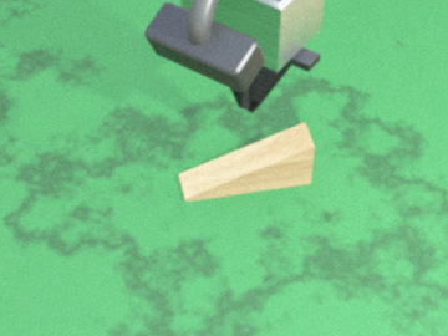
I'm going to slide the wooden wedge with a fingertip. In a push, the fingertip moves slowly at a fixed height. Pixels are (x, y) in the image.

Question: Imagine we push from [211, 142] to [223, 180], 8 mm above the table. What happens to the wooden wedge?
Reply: It slides, and turns counterclockwise by about 30° (seen from above).
